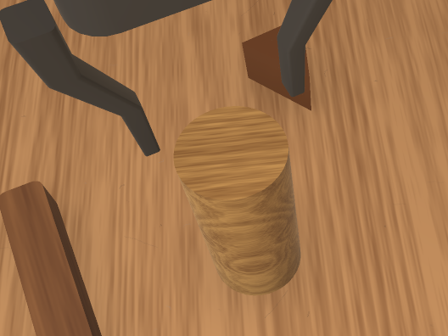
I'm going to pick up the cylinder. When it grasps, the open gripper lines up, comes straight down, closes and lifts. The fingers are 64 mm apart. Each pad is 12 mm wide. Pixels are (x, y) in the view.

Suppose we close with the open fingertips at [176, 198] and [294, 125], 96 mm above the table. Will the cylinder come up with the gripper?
Yes
